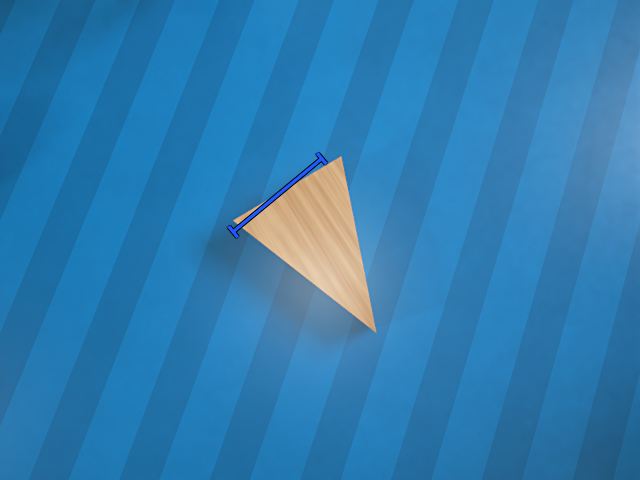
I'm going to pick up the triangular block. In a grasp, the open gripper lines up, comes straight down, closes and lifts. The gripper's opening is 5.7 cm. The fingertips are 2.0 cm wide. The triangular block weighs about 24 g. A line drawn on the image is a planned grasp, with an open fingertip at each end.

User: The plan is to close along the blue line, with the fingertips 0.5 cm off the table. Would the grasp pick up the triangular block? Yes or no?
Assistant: No
